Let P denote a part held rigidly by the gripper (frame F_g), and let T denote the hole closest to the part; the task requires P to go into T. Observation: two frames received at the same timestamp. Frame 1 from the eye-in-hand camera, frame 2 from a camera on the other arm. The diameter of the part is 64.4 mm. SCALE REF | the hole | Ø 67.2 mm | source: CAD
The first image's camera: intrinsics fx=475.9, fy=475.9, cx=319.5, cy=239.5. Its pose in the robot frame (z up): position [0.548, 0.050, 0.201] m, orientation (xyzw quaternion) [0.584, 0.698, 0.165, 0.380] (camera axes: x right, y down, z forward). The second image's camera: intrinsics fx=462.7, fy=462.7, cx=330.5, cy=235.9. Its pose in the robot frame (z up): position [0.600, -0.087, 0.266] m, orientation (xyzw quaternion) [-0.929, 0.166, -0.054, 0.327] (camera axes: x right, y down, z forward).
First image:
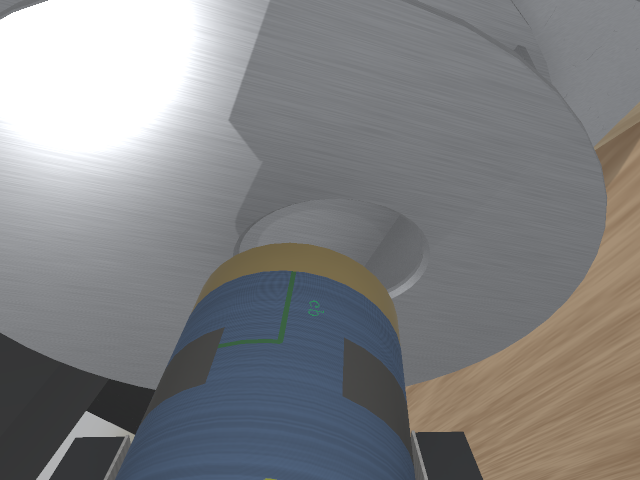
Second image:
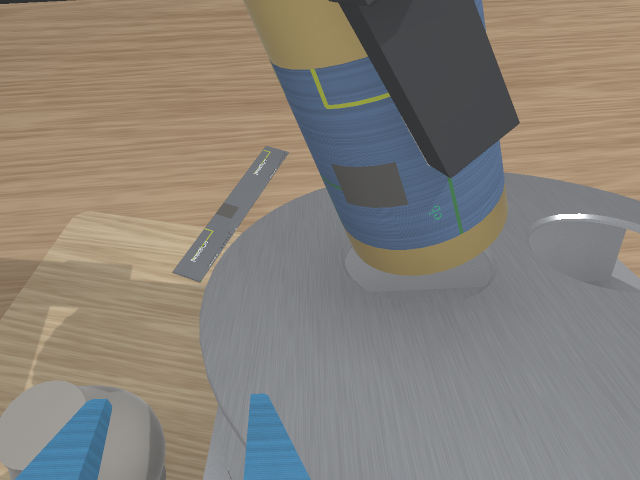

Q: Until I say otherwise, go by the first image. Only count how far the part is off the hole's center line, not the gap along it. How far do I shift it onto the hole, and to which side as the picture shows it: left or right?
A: 11.9 mm to the right
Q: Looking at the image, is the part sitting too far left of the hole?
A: Yes
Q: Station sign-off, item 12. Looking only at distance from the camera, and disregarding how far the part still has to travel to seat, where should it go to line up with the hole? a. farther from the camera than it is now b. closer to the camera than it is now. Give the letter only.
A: a
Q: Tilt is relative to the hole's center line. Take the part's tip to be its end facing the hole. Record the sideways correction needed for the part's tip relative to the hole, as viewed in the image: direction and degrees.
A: Left, 5°
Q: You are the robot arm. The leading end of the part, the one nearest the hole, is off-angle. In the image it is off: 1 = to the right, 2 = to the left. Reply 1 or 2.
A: 1
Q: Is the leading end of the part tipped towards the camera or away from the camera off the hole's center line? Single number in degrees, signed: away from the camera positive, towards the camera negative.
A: 21
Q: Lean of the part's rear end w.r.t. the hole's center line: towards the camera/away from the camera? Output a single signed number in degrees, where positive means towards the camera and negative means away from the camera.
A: 21
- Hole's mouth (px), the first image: (331,264)
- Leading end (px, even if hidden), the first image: (297,324)
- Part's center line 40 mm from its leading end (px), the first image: (280,430)
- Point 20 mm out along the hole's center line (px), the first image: (333,313)
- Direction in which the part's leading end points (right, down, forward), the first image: [0.07, -0.52, 0.85]
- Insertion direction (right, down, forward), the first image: [-0.02, -0.79, 0.61]
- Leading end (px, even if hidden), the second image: (425,219)
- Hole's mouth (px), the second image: (416,256)
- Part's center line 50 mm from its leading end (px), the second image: (395,114)
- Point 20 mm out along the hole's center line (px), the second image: (419,218)
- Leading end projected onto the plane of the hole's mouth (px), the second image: (421,272)
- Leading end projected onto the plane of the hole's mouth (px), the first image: (298,257)
